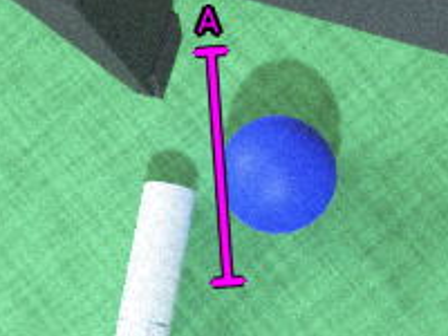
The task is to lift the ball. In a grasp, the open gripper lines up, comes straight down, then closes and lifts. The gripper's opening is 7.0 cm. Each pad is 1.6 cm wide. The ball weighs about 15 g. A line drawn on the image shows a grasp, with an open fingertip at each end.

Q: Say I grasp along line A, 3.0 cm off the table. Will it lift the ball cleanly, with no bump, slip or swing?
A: No.
